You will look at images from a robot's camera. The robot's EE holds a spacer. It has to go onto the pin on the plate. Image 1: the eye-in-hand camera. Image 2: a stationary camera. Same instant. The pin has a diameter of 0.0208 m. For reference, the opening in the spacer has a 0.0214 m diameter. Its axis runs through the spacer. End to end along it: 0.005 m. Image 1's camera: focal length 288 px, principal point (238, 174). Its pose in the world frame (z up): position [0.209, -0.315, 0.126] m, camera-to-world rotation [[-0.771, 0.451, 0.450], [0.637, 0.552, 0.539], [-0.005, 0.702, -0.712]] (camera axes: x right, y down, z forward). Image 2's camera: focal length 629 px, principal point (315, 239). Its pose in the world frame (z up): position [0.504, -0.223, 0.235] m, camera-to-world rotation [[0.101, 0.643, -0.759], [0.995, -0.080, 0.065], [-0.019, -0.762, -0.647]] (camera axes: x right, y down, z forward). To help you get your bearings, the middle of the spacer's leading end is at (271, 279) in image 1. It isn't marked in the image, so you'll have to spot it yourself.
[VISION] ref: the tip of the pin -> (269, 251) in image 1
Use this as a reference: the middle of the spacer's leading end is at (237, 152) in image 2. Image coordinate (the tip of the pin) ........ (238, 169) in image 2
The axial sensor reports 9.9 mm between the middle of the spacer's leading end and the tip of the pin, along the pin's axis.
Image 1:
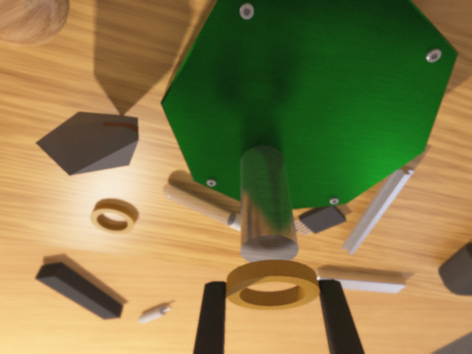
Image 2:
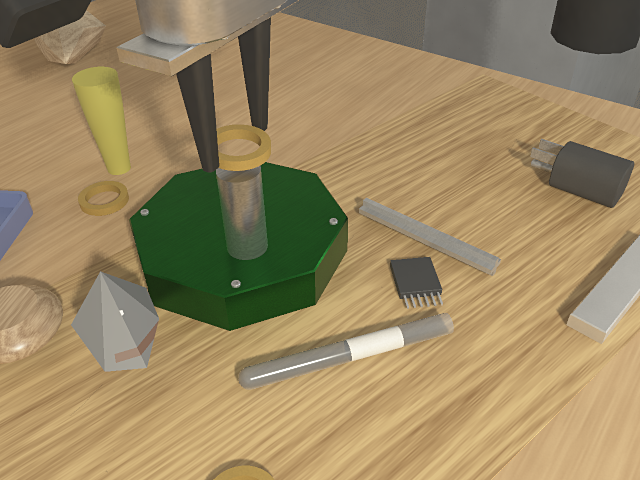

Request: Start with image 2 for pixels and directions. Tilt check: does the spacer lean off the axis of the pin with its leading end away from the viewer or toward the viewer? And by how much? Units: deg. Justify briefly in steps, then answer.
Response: If it were straight, the spacer would be seen about 58° from end-on
It's seen about 56° from end-on
Its tail end leans 58 - 56 = 2° toward the viewer, so its leading end points away from the viewer
Answer: away, 2 degrees

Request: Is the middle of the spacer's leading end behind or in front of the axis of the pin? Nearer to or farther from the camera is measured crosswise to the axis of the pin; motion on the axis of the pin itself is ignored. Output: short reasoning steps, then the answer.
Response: Image 2: leading end at (237, 152), pin at (238, 169)
Image 1: leading end at (271, 279), pin at (269, 251)
Let g be the gap along the axis, d the offset away from image 2's camera, and s the offset to the right in image 2
s ≈ 0.7 mm
In image 2 it looks 7.8 mm out along the axis: 0.83 g + 0.55 d = 7.8
In image 1 it looks 9.0 mm out along the axis: 0.86 g - 0.3 d + 0.41 s = 9.0
Solving: g = 9.9 mm, d = -0.7 mm
Answer: in front

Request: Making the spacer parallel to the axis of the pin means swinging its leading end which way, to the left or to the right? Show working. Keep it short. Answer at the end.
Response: Leading end at (237, 152)
10 mm back along its center line: (236, 132)
If it were straight, that would be at (235, 132)
The difference has a component of 1.0 px to the right
At about 2.29 px/mm, that's 1.0 / 2.29 = 0.4 mm
Its tail end leans asin(0.4 / 10) = 2° that way, so its leading end points to the left
Answer: right
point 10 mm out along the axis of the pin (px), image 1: (271, 278)
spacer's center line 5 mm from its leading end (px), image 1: (272, 294)
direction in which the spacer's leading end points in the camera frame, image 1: [0.00, -0.74, 0.67]
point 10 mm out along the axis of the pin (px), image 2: (236, 151)
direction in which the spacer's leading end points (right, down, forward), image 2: [-0.03, 0.75, 0.67]
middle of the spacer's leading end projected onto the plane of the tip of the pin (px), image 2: (240, 170)
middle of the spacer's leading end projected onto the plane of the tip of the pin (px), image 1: (269, 252)

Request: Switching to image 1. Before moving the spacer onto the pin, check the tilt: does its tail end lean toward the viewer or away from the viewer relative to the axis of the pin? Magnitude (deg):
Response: away, 3 degrees
